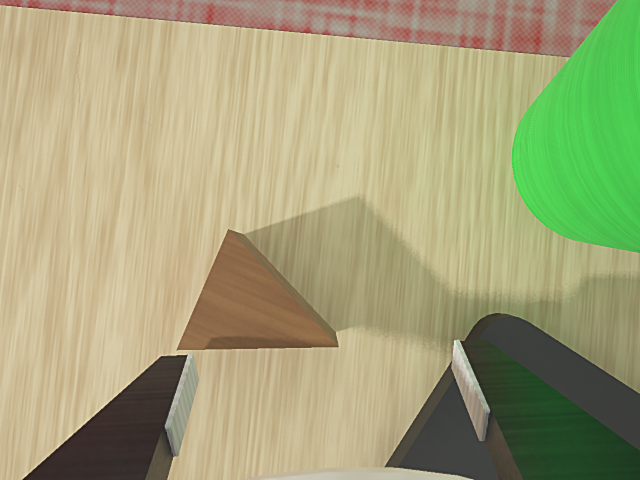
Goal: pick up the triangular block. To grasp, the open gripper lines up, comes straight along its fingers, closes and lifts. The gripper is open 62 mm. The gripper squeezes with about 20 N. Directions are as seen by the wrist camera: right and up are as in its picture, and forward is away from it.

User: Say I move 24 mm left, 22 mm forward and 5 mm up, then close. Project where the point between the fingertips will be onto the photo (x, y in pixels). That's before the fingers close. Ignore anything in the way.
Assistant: [240, 322]

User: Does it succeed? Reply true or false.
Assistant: true

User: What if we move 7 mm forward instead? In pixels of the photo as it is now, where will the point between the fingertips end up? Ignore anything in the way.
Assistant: [324, 352]

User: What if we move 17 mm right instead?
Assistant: [396, 359]

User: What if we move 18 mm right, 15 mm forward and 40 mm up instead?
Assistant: [389, 200]

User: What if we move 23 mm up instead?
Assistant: [324, 265]
